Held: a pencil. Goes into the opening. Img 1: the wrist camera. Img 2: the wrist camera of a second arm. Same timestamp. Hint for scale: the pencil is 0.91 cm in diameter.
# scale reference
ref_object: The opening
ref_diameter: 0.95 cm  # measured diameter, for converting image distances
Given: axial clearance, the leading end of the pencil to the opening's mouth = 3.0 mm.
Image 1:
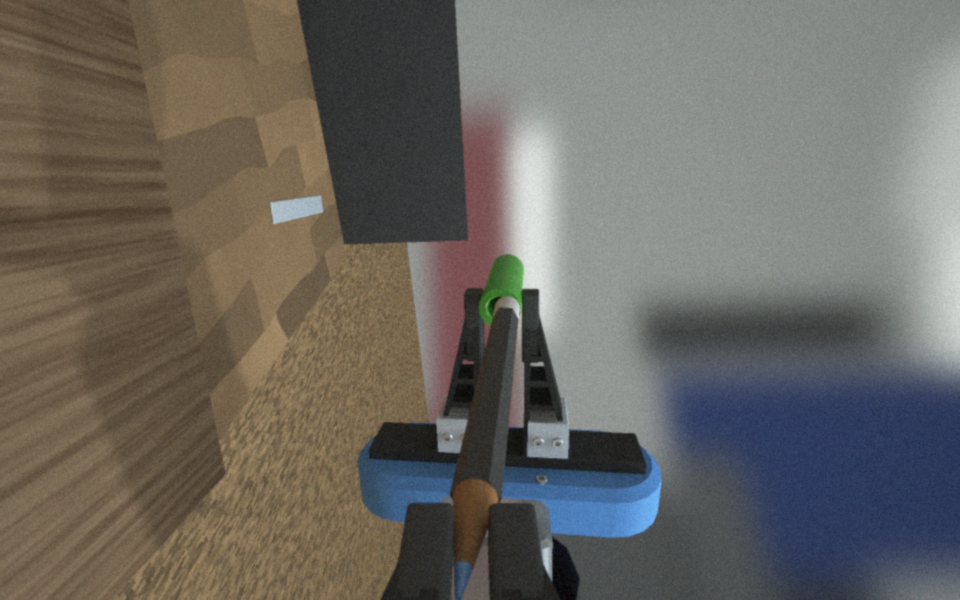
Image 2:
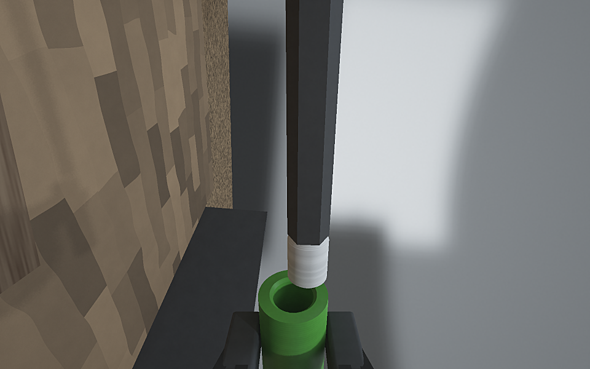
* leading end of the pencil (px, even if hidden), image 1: (507, 307)
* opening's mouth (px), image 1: (499, 308)
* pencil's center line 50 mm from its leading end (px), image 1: (497, 368)
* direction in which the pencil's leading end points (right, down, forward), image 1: [0.12, -0.32, 0.94]
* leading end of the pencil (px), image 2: (307, 277)
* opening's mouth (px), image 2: (293, 293)
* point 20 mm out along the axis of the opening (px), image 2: (293, 218)
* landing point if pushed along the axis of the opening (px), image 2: (306, 287)
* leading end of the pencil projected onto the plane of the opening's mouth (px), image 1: (508, 304)

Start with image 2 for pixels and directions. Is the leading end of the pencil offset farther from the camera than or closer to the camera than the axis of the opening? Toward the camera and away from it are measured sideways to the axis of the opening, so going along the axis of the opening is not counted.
farther

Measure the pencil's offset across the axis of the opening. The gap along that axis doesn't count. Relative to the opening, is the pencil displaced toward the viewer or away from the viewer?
Away from the viewer

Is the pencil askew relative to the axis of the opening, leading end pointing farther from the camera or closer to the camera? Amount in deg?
closer, 1°

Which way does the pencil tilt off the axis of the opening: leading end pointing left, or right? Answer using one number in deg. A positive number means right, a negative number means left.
0

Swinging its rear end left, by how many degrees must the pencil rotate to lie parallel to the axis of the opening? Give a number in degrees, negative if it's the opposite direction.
0

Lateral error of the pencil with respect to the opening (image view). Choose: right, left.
Right

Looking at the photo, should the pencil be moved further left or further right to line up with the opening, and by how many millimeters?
Further left, 3 mm
